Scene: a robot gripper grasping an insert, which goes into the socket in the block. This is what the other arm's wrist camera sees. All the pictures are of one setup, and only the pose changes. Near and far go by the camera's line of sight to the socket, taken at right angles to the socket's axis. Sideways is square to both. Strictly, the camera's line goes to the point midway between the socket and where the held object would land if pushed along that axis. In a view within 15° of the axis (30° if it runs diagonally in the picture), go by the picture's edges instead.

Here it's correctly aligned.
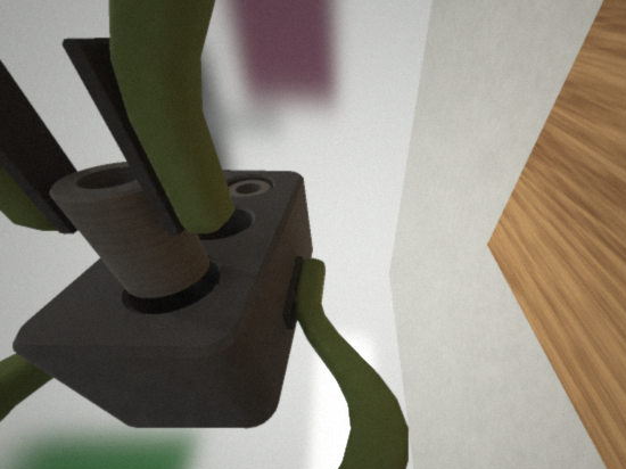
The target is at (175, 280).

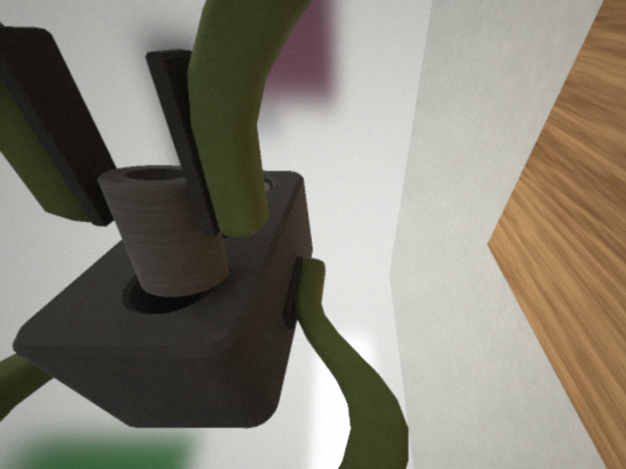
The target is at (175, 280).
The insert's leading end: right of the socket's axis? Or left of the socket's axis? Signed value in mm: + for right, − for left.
+2.7
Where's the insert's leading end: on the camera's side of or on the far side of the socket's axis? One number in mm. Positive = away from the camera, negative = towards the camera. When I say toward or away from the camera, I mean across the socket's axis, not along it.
-3.8
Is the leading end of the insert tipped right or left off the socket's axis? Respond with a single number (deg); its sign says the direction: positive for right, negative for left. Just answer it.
-10
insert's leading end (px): (187, 274)
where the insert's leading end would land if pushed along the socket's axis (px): (193, 284)
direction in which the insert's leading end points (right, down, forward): [-0.10, 0.84, 0.53]

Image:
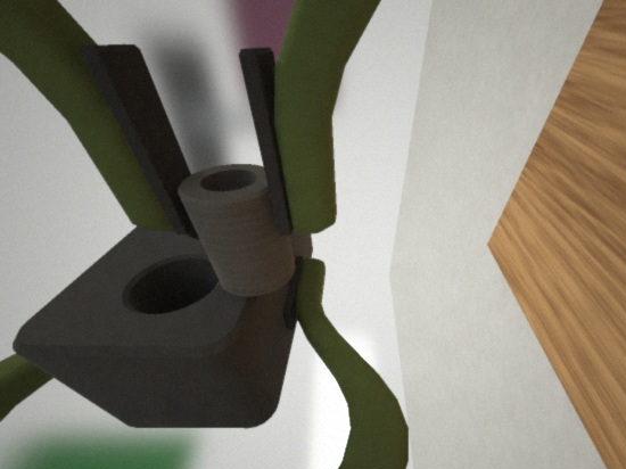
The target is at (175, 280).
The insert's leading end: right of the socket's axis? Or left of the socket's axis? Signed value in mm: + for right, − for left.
+16.4
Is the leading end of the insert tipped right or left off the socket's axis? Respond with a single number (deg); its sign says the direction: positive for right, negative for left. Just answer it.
0
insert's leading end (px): (258, 270)
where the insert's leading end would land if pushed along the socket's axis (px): (260, 277)
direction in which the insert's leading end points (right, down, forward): [-0.02, 0.73, 0.68]

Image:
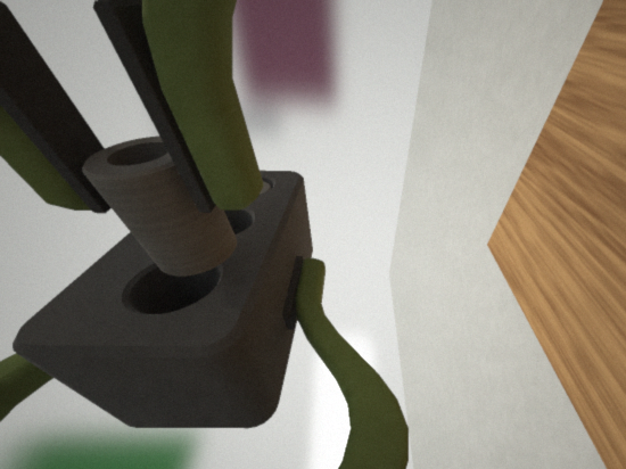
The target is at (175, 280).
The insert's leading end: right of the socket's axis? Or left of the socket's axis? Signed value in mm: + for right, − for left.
+7.0
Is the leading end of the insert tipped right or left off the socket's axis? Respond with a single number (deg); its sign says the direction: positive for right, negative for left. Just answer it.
+4
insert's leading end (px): (198, 249)
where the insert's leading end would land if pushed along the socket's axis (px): (208, 270)
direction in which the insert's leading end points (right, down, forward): [0.02, 0.68, 0.74]

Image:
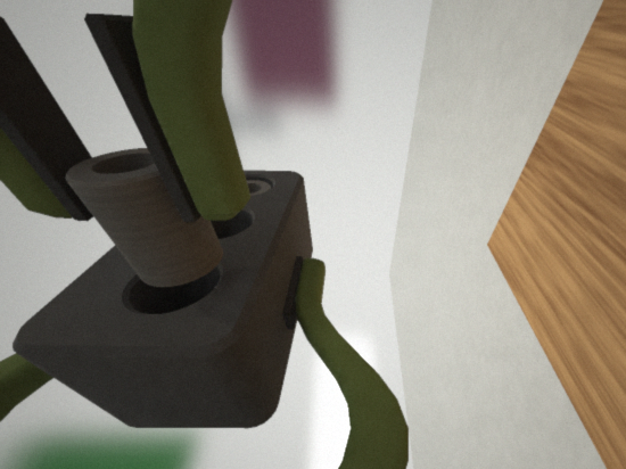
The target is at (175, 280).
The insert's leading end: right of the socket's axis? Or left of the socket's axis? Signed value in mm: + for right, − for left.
+3.3
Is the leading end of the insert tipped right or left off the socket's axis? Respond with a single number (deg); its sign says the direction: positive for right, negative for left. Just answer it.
+1
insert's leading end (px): (183, 260)
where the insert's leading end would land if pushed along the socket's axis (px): (192, 277)
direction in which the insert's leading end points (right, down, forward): [-0.01, 0.73, 0.68]

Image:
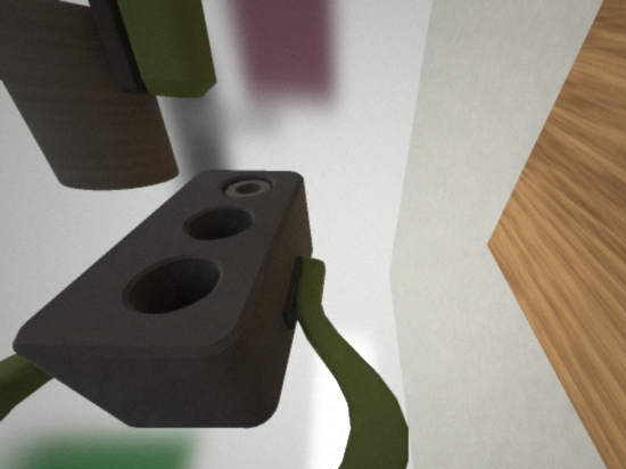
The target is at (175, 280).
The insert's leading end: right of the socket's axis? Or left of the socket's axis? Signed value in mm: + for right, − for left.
+1.8
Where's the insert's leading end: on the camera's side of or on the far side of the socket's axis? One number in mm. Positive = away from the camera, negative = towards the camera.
+0.4
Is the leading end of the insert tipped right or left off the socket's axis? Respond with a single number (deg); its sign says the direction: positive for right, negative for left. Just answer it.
-7
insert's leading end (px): (124, 174)
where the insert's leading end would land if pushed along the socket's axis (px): (183, 276)
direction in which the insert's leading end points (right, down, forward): [-0.08, 0.80, 0.59]

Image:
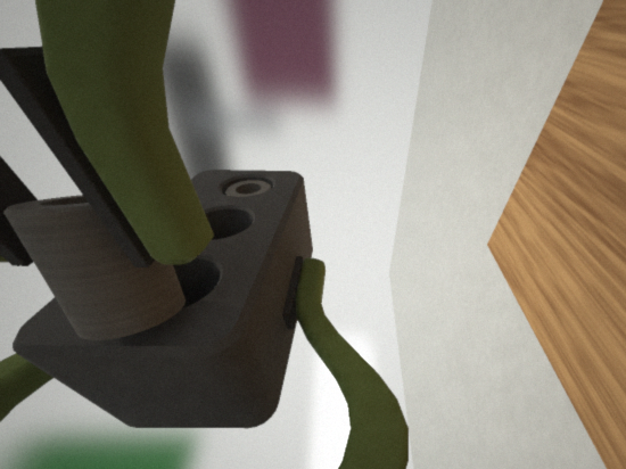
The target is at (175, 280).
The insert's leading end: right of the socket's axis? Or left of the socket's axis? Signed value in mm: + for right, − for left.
-8.8
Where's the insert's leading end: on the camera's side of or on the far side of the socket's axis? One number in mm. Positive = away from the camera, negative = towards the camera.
-7.7
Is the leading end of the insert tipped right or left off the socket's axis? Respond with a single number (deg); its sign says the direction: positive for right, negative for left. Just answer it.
-10
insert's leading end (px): (135, 312)
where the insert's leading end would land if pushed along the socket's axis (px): (142, 321)
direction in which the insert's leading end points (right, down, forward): [0.02, 0.90, 0.44]

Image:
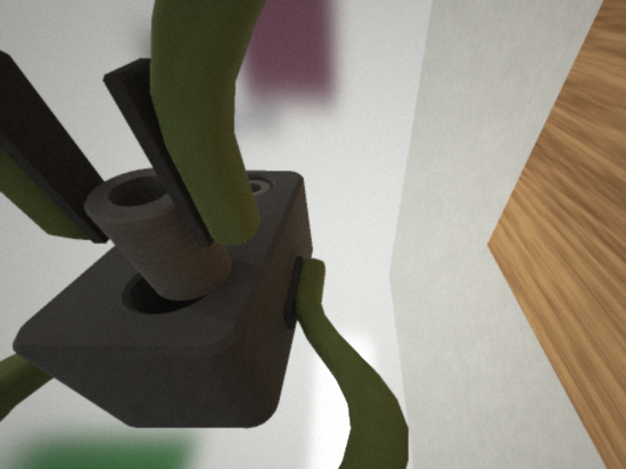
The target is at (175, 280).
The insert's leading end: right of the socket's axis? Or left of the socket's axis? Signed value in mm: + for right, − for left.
+4.2
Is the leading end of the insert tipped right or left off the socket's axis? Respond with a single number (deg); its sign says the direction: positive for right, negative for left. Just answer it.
+4
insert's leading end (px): (194, 271)
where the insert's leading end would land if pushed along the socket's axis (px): (196, 275)
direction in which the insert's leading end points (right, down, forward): [-0.04, 0.64, 0.77]
